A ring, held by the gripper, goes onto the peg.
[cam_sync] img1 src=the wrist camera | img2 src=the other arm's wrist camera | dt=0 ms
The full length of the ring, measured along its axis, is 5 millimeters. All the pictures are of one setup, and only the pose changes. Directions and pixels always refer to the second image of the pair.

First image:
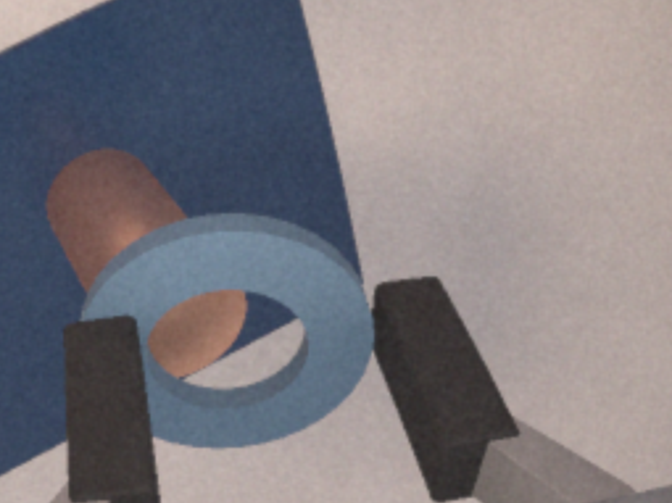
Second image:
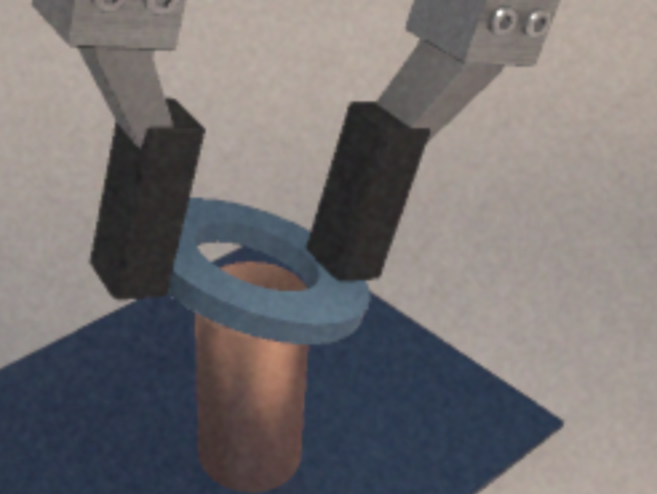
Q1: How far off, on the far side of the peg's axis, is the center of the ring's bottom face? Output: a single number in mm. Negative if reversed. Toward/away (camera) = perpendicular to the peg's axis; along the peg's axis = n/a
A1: -5.9

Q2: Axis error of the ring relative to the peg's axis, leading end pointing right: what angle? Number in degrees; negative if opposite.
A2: -17

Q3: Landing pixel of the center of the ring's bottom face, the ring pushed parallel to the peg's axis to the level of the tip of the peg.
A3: [248, 317]

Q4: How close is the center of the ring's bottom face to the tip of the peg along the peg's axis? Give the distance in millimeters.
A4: 10.7 mm

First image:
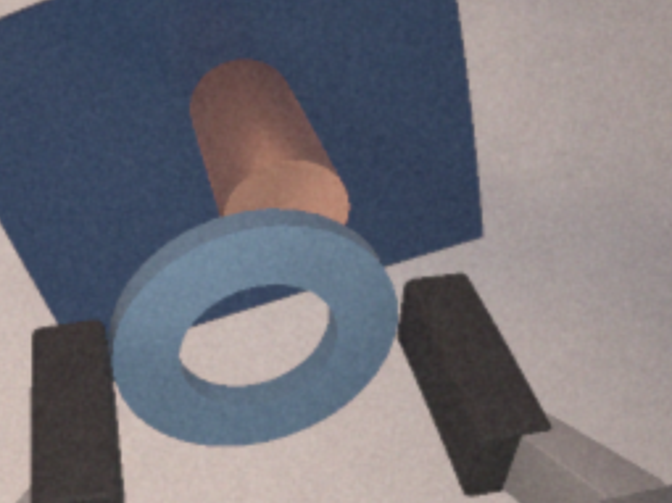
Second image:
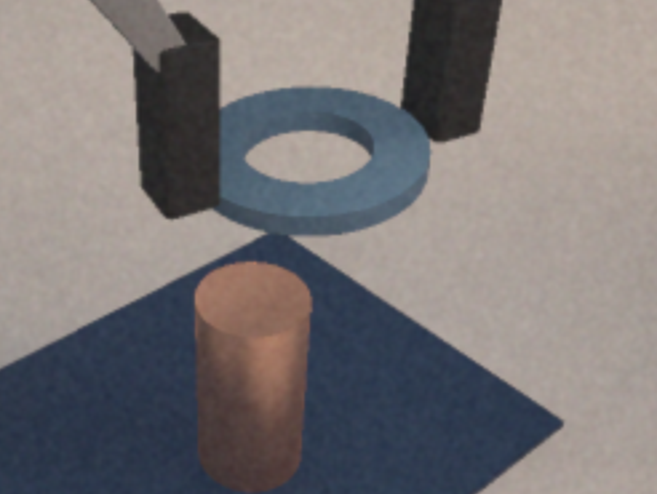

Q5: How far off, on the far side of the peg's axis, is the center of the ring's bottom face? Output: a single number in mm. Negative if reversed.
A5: 6.9

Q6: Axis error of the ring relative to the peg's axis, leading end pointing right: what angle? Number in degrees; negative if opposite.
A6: 3

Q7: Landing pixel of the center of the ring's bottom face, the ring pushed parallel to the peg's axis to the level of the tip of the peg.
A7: [300, 279]

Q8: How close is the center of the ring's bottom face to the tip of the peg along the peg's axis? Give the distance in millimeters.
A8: 28.4 mm

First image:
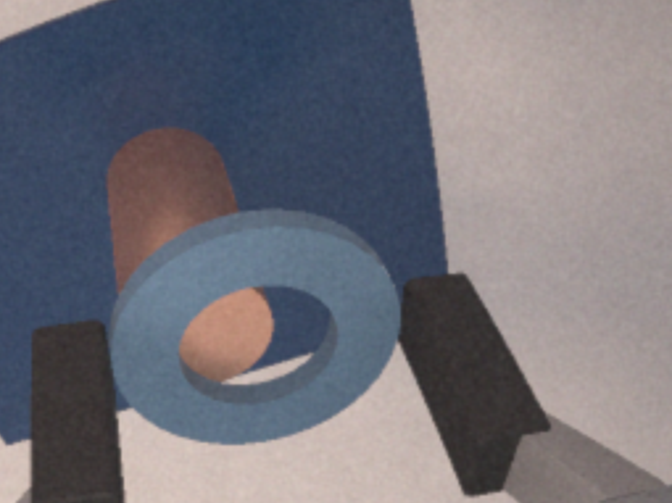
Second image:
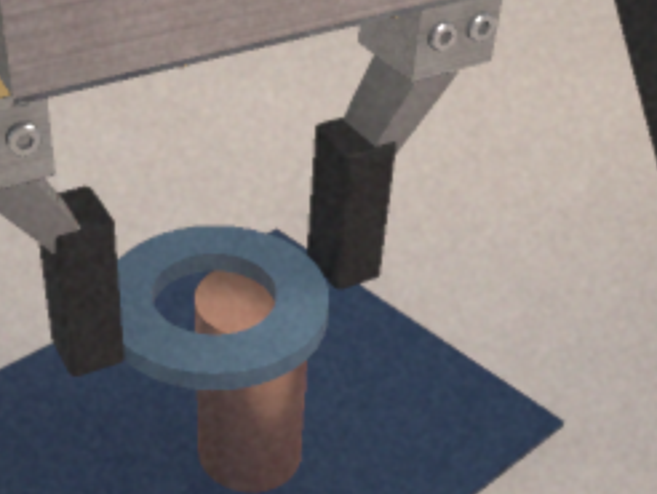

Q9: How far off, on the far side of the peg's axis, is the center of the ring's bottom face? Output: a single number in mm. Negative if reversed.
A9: -4.0

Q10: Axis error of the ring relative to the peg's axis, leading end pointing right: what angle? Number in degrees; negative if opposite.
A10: 0

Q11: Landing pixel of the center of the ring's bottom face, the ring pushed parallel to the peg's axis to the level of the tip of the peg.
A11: [214, 310]

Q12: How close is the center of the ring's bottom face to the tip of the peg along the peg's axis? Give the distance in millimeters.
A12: 0.1 mm

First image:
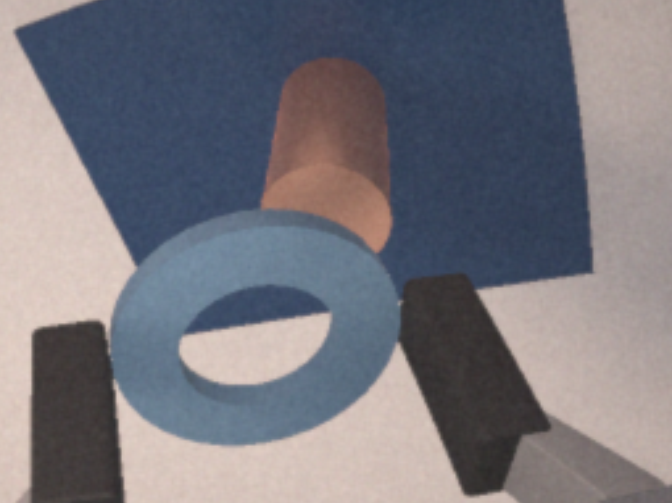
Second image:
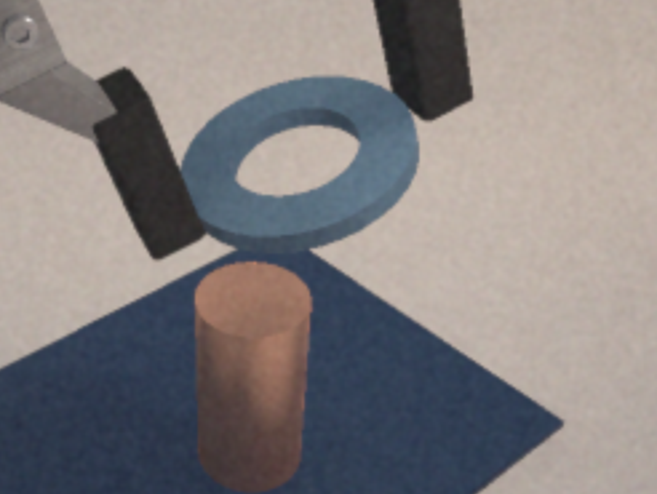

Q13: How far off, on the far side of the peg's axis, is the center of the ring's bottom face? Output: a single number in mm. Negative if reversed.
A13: 6.0

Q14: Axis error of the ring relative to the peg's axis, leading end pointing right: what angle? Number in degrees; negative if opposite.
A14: 15

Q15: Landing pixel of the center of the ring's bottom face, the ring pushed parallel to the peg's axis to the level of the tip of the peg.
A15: [292, 281]

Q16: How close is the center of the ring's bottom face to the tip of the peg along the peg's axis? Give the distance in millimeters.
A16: 28.3 mm

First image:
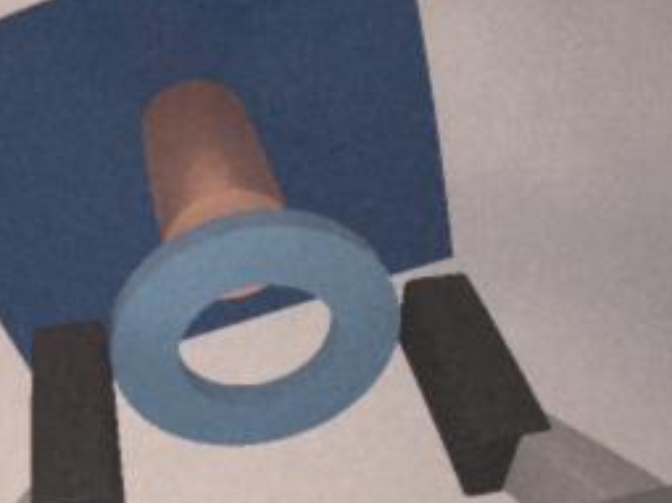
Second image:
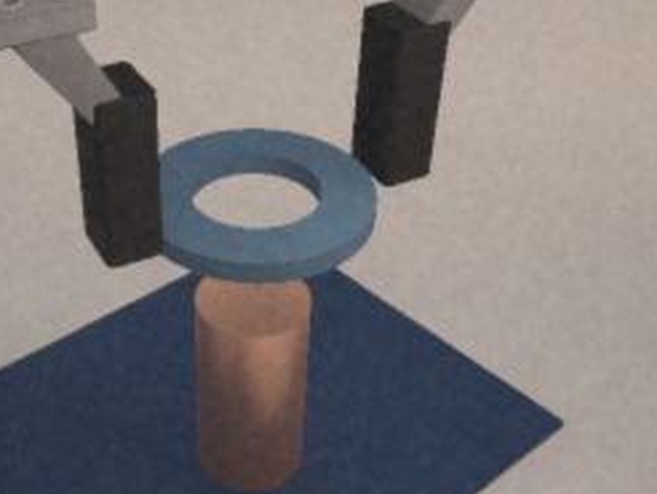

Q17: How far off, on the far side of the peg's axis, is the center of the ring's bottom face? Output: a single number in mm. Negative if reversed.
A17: 0.0

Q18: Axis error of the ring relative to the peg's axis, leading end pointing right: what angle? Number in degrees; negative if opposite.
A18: 0

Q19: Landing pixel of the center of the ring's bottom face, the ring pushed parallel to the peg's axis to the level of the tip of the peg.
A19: [252, 298]

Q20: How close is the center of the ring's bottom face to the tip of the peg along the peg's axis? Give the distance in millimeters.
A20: 22.4 mm

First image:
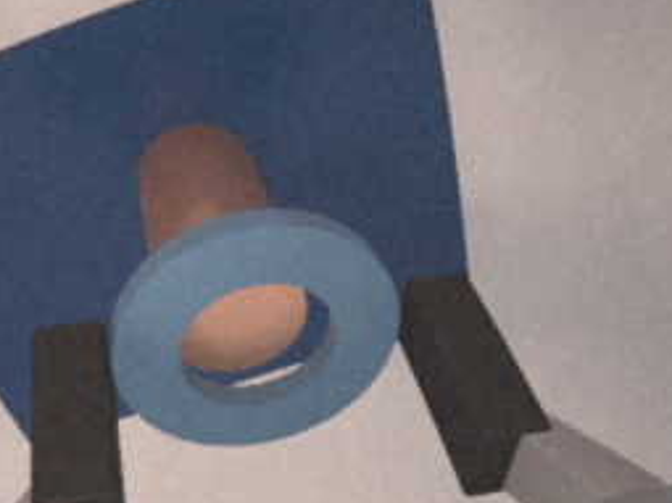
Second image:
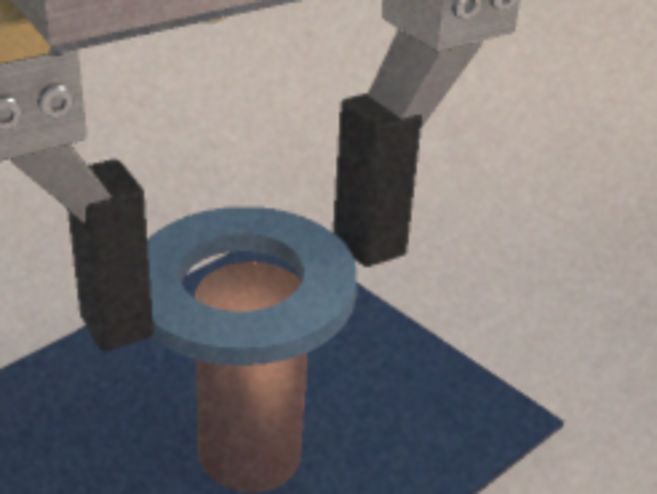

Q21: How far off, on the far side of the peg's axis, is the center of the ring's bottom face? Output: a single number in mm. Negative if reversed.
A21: -1.0

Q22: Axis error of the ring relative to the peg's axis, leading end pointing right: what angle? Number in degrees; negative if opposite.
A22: 2

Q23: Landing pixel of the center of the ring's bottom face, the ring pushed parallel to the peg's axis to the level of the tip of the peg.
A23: [241, 300]

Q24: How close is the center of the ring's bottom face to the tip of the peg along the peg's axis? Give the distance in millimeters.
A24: 3.3 mm
